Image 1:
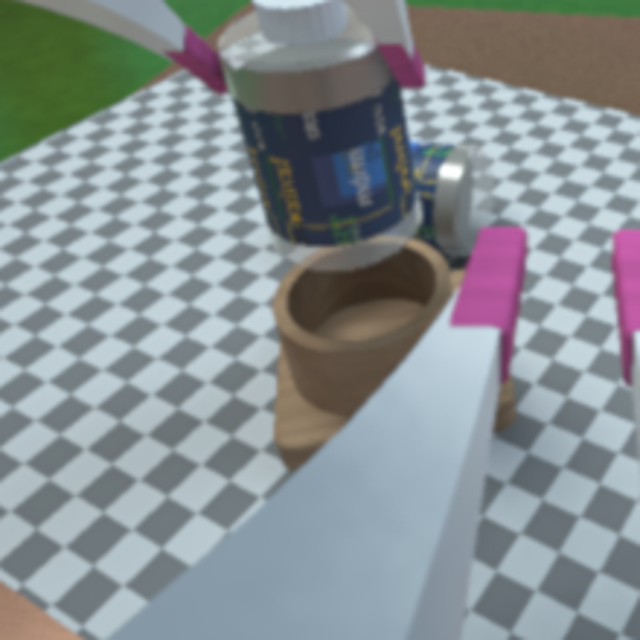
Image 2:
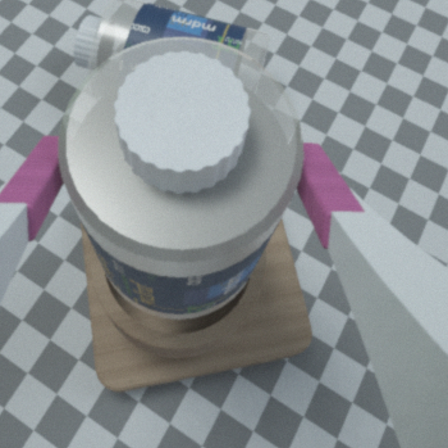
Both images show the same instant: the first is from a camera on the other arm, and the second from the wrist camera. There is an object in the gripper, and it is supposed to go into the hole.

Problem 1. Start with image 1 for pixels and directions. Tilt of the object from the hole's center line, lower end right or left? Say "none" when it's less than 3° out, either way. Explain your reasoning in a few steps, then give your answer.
Lower end at (348, 227)
50 mm back along its center line: (322, 107)
If it were straight, that would be at (322, 107)
The difference has a component of 0.0 px left
At about 3.13 px/mm, that's 0.0 / 3.13 = 0.0 mm
Its tail end leans asin(0.0 / 50) = 0° that way
Final answer: none

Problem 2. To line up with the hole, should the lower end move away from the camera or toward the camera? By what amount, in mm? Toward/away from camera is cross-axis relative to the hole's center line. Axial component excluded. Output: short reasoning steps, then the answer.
Image 1: lower end at (348, 227), hole at (362, 287)
Image 2: lower end at (178, 235), hole at (178, 253)
Let g be the gap along the axis, d the offset away from image 1's camera, and s the offset to the right in image 1
s ≈ -0.4 mm
In image 1 it looks 22.6 mm out along the axis: 0.77 g + 0.63 d = 22.6
In image 2 it looks 5.8 mm out along the axis: 0.24 g + 0.93 d + 0.29 s = 5.8
Solving: g = 30.6 mm, d = -1.5 mm
Final answer: away, 1.5 mm

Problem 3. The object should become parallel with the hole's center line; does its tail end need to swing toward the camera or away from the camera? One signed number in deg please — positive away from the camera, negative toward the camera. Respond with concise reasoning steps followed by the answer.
If it were straight, the object would be seen about 55° from end-on
It's seen about 55° from end-on
Its tail end leans 55 - 55 = 0°
Final answer: 0
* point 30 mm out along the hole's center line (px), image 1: (349, 225)
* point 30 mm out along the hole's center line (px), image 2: (178, 231)
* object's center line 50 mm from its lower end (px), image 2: (180, 182)
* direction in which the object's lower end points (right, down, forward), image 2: [-0.02, 0.48, 0.88]
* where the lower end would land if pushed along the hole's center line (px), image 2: (178, 257)
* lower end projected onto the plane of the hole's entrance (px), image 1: (362, 290)

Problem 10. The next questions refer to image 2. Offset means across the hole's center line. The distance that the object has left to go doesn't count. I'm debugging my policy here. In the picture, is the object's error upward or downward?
Downward

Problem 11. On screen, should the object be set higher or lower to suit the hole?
higher
